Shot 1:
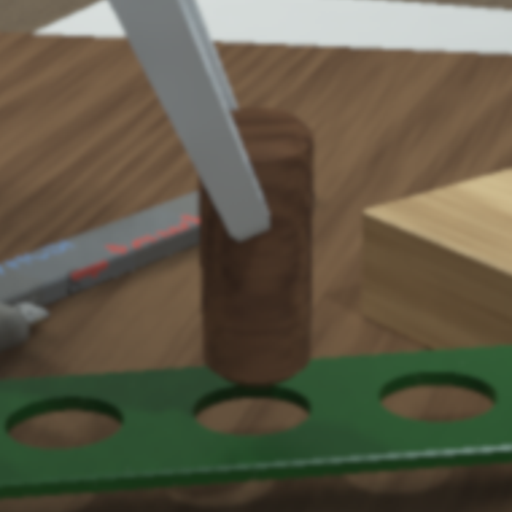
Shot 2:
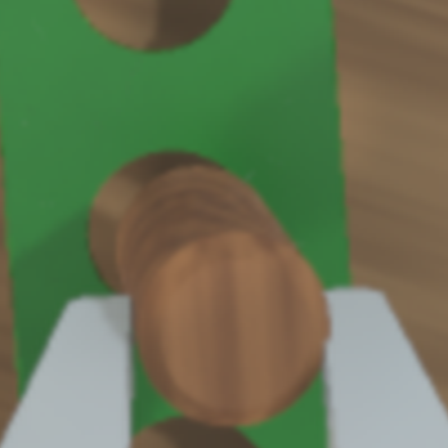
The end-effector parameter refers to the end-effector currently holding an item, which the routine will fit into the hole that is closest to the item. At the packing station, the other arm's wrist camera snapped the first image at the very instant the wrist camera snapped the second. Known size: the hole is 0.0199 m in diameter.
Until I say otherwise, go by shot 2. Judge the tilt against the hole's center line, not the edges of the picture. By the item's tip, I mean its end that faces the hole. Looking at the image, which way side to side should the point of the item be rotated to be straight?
Right
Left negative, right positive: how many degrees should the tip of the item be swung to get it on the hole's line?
5.9°
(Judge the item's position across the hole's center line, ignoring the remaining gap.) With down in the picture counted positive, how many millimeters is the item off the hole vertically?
-1 mm
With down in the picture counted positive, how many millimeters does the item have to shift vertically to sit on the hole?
1 mm
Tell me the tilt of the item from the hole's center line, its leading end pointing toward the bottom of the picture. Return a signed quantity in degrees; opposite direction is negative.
0.6
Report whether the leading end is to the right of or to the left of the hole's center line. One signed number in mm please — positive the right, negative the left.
3
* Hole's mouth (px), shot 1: (251, 408)
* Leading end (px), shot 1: (257, 365)
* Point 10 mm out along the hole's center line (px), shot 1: (250, 353)
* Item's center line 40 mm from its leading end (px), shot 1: (255, 134)
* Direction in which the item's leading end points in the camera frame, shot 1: [0.03, 0.82, 0.58]
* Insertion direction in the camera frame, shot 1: [0.04, 0.87, 0.49]
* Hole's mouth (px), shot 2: (171, 234)
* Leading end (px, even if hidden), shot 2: (194, 242)
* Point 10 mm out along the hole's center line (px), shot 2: (169, 253)
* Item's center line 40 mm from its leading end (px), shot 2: (235, 330)
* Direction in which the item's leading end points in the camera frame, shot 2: [-0.13, -0.02, 0.99]
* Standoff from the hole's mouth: 9 mm
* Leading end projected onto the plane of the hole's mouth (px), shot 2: (195, 226)
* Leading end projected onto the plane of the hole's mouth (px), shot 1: (258, 415)
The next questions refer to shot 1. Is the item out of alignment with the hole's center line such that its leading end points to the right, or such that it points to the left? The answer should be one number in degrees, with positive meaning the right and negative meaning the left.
-0.8
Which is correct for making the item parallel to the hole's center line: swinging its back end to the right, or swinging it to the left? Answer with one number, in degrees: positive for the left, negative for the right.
0.8
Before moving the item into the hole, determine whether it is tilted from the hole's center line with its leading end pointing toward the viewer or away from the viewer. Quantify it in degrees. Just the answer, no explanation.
Away, 5.9°
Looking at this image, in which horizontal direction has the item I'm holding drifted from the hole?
To the right.
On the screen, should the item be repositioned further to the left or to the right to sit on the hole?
It should be repositioned further to the left.
